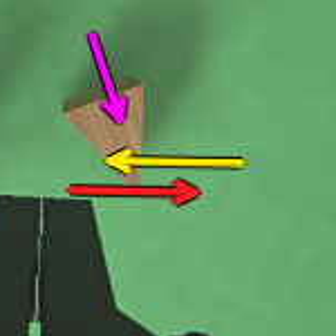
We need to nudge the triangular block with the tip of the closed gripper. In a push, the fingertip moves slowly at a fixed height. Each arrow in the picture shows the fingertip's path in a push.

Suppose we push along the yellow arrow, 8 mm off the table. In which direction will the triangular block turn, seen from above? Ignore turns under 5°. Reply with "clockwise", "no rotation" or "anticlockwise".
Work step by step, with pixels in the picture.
The push goes from (240, 163) to (110, 160).
In the picture, it goes mostly left.
The center of mass is at (111, 123).
The push's line passes below the center of mass.
Pushing left, below the center of mass, turns it clockwise.
Answer: clockwise
